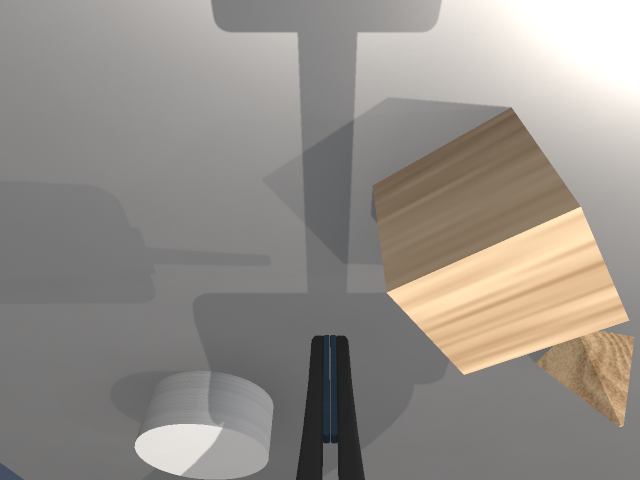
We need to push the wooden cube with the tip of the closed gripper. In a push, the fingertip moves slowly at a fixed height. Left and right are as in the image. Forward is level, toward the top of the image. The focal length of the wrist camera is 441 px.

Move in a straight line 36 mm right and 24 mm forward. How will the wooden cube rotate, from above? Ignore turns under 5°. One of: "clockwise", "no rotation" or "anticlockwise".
no rotation

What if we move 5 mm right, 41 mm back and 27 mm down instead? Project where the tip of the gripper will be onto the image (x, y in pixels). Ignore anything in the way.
(338, 344)

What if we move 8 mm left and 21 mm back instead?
(306, 374)

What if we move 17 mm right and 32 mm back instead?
(373, 390)

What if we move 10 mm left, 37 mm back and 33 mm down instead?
(306, 327)

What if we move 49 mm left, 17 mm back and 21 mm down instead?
(203, 319)

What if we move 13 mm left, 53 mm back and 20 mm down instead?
(298, 372)

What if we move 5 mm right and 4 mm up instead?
(344, 349)
